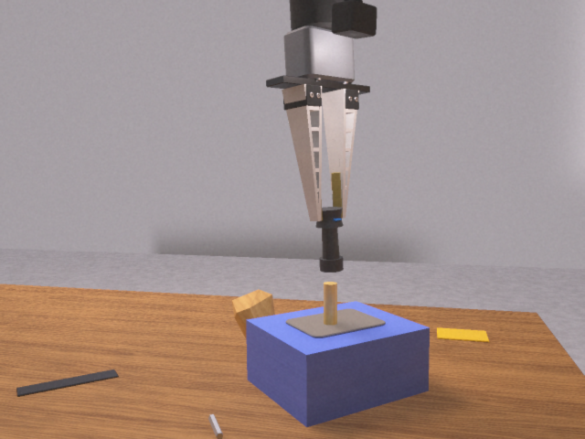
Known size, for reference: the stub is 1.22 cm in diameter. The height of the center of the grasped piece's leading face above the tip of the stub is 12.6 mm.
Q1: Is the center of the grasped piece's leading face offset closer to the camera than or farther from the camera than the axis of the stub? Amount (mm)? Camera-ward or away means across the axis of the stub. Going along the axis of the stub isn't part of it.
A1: Can't tell exactly from this view: somewhere between 7.0 mm closer and 10.0 mm farther. I'd look again from closer, or from another side.
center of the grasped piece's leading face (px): x=331, y=269
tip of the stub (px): x=330, y=283
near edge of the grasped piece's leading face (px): x=331, y=272
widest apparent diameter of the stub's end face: 13 px
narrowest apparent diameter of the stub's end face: 3 px
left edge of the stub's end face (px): x=323, y=283
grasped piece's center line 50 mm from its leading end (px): x=328, y=214
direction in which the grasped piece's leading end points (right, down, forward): [0.06, 0.99, 0.15]
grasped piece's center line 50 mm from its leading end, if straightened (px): x=331, y=214
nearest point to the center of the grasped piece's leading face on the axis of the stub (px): x=330, y=269
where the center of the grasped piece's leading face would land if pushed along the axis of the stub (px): x=331, y=283
